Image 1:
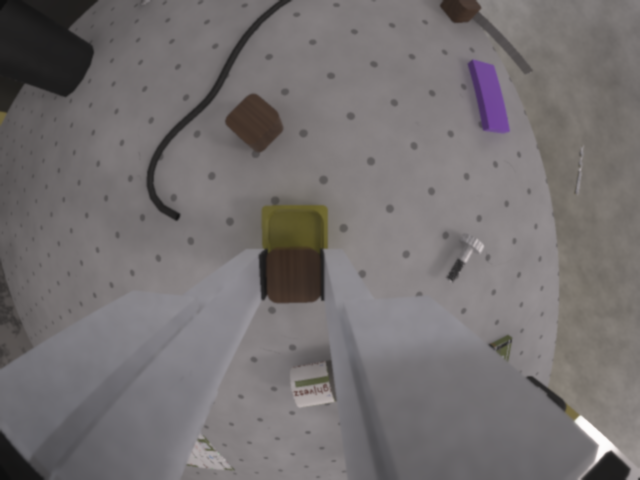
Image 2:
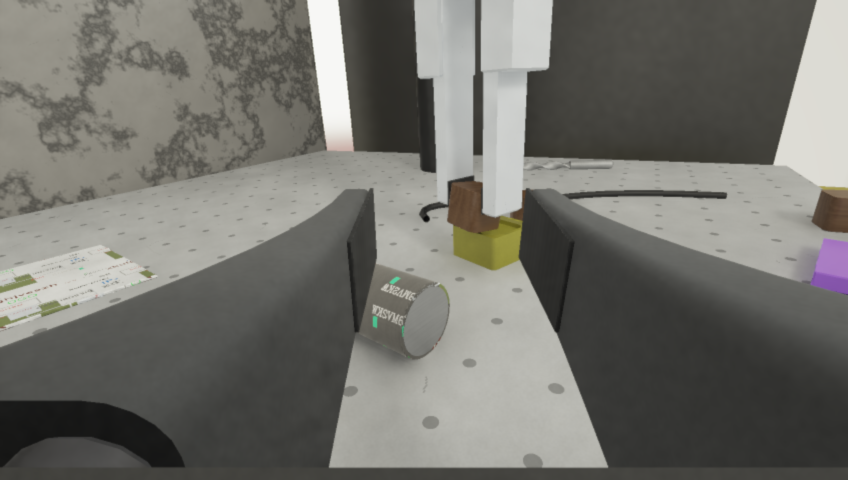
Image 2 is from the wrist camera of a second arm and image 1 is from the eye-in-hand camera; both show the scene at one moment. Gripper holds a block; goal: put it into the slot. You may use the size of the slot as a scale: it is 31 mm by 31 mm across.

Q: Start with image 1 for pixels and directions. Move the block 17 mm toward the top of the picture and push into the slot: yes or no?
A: No. Swing the block's back end 5° left and 7° toward the bottom of the picture, pivoting on its leading end. Then make that move, and guide it straight in.
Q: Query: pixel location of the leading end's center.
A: (293, 269)
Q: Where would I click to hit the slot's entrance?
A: (294, 238)
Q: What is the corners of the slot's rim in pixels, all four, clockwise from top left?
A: (267, 211), (321, 211), (321, 264), (269, 264)
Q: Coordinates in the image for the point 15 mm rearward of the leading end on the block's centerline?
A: (293, 273)
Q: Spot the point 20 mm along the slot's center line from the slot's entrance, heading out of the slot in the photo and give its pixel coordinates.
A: (291, 244)
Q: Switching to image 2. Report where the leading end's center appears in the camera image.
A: (472, 224)
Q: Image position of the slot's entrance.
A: (492, 224)
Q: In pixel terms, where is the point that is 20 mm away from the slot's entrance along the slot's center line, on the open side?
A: (492, 194)
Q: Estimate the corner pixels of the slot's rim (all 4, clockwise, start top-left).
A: (458, 224), (490, 214), (526, 224), (493, 235)
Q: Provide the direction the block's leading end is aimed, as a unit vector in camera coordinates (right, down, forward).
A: [-0.11, 0.93, 0.35]
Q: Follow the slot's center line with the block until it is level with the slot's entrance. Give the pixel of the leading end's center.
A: (472, 230)
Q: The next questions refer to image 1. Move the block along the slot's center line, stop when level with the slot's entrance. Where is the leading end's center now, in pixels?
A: (293, 267)
